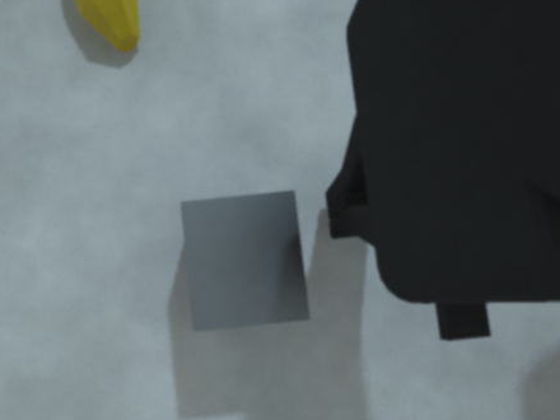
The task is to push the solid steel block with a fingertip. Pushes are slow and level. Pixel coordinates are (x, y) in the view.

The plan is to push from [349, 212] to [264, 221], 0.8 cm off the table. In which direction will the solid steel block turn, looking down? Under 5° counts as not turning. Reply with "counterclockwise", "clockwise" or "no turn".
counterclockwise
